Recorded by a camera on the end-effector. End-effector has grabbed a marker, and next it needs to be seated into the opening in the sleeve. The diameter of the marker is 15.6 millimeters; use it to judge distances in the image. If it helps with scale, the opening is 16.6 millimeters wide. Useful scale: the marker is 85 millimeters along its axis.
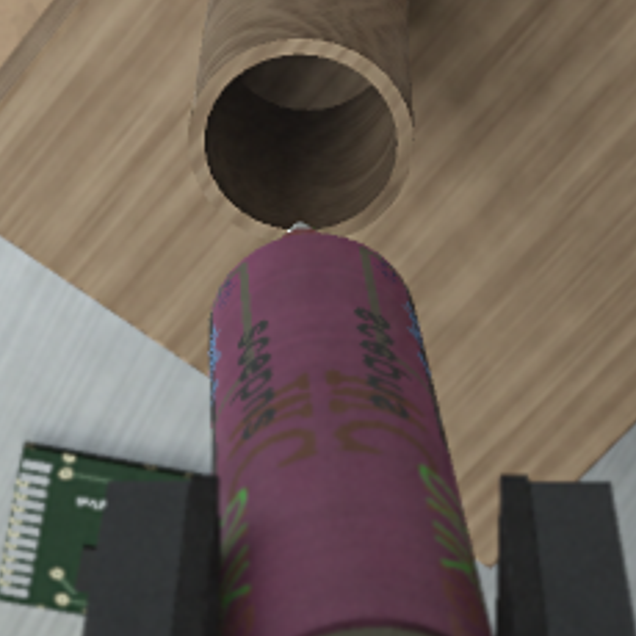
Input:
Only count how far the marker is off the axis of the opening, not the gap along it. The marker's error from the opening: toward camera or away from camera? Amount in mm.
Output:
Away from camera, 3 mm.
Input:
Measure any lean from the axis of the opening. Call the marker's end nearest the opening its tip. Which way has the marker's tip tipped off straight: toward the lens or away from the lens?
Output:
Away from the lens, by 6°.
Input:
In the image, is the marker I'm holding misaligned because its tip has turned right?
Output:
No
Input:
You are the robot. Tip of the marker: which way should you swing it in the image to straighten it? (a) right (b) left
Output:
a
